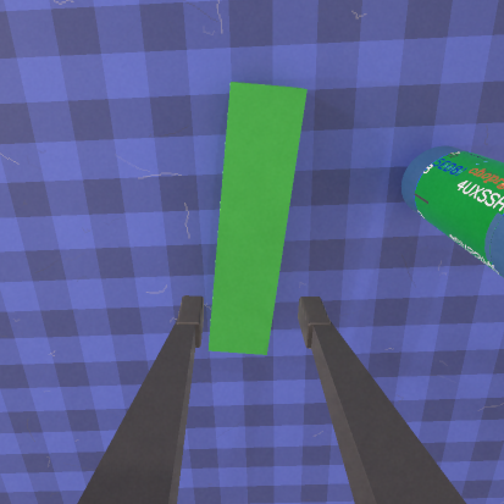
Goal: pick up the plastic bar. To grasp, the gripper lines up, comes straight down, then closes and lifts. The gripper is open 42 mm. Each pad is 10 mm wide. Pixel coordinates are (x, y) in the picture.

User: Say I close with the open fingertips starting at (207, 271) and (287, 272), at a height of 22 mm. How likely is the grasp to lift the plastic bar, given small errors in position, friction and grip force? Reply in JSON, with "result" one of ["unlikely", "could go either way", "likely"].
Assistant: {"result": "could go either way"}
